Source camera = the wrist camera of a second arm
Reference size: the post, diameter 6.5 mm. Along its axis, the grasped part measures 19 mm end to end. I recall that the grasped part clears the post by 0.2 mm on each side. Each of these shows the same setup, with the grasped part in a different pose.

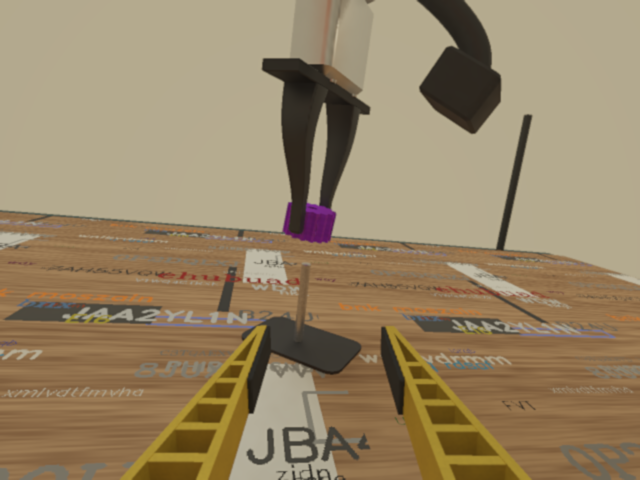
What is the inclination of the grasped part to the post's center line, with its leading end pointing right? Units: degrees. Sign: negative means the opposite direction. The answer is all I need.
-6.1
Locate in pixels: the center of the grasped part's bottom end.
(306, 235)

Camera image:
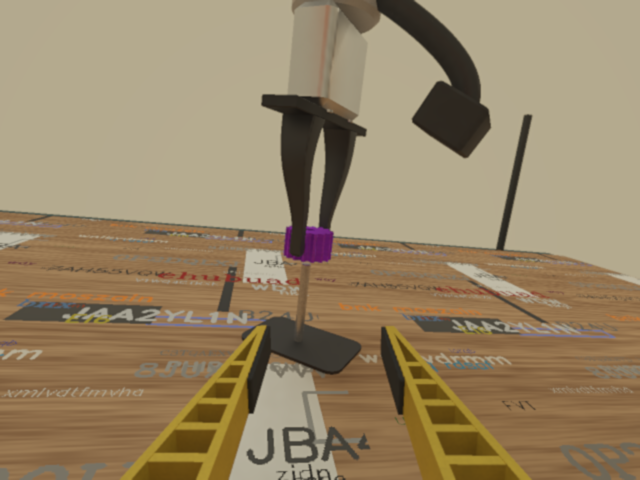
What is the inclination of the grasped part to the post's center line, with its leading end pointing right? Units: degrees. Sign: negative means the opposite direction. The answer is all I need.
0.0
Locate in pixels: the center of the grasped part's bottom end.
(307, 256)

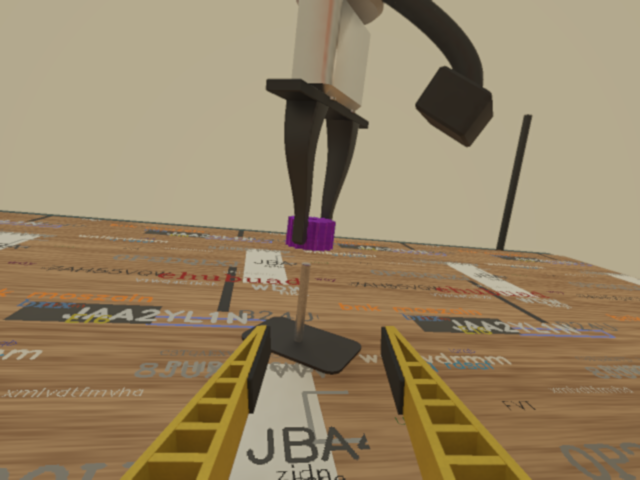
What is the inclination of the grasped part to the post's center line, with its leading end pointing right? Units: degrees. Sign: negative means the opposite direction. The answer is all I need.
-0.4
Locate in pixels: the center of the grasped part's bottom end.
(309, 246)

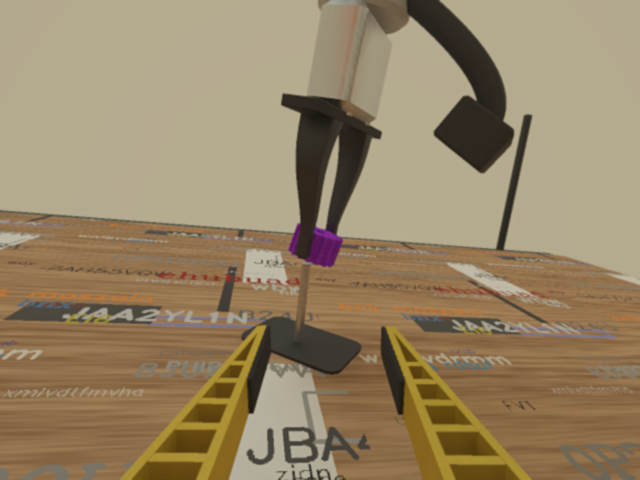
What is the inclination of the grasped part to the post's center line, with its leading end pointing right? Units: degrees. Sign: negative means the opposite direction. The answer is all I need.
-13.9
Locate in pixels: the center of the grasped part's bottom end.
(310, 257)

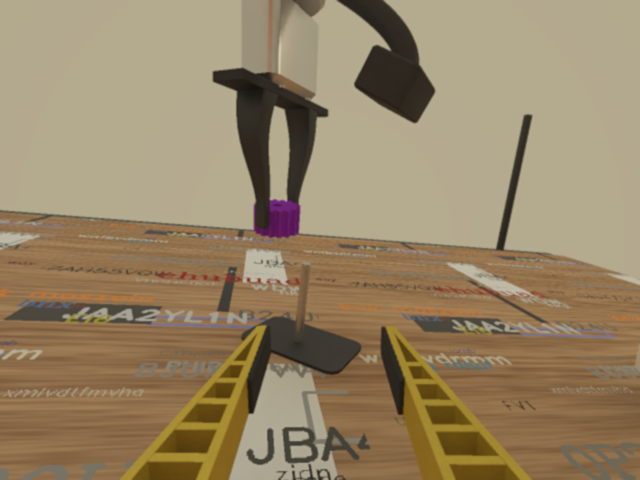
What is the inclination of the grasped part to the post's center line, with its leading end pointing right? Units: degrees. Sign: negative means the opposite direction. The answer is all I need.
2.3
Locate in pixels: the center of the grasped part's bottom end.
(276, 230)

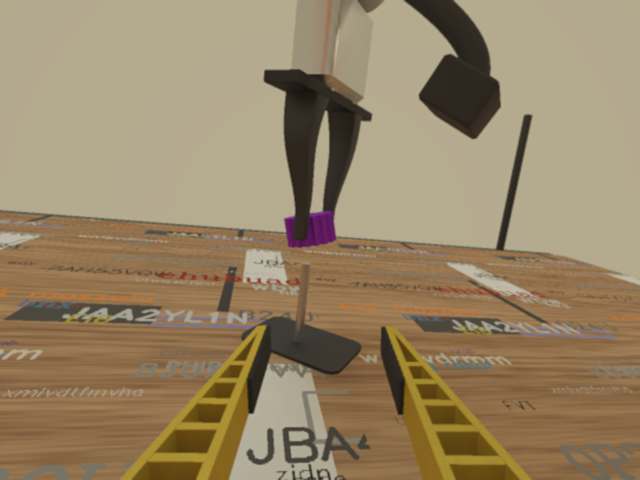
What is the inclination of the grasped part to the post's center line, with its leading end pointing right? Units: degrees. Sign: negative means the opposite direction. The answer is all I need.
14.2
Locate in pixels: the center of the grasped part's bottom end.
(312, 242)
